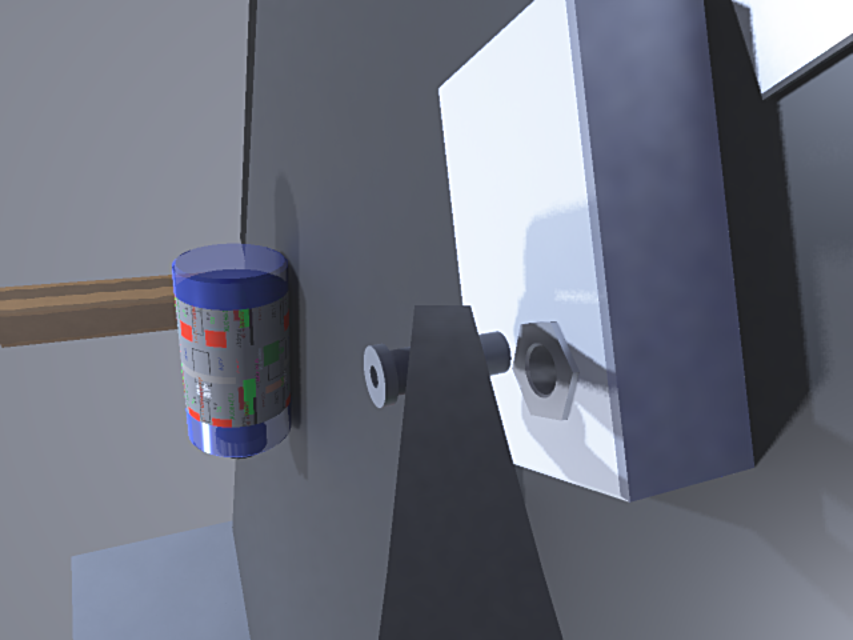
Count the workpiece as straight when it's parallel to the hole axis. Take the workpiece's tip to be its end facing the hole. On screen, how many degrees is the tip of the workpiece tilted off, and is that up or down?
3°, up
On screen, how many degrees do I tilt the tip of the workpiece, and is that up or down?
3°, down
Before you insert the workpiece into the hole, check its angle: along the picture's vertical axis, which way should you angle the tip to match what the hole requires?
Down
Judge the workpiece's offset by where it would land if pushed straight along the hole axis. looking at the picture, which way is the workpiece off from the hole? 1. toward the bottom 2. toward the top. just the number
2
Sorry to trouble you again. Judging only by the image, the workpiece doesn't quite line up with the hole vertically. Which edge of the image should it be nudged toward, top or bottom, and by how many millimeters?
Bottom, 3.8 mm
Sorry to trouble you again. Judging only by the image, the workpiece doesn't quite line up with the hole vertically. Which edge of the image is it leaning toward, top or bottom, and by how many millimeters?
Top, 3.8 mm
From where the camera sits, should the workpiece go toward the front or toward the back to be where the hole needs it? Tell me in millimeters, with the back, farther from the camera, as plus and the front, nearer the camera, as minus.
-6.6 mm
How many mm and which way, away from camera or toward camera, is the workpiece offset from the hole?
6.6 mm away from the camera.
